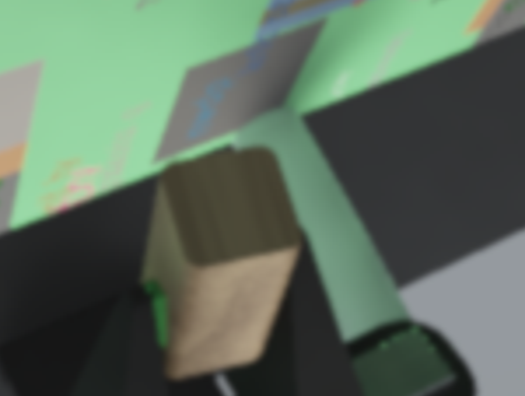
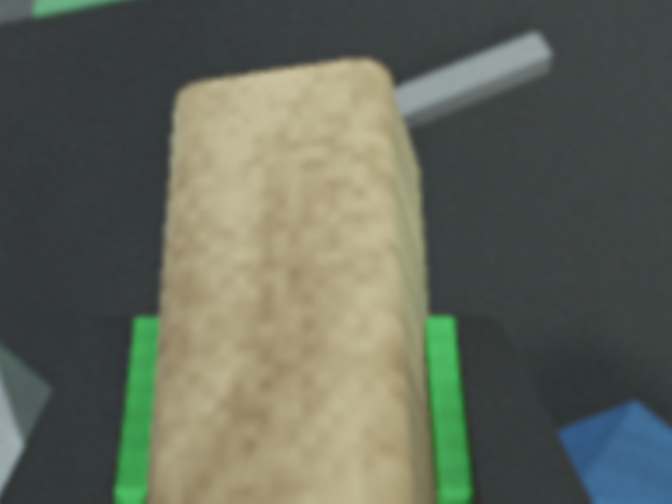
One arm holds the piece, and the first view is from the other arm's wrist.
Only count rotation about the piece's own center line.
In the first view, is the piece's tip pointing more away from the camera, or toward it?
Toward
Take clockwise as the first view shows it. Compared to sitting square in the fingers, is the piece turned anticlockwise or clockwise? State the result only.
Clockwise
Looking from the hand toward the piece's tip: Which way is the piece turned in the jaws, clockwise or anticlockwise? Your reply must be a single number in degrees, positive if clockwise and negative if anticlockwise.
-13
